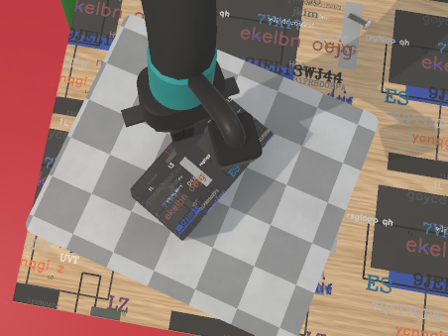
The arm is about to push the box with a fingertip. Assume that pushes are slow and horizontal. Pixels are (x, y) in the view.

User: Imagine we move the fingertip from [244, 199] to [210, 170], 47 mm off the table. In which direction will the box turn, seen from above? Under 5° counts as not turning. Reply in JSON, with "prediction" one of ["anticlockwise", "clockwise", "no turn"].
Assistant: {"prediction": "no turn"}
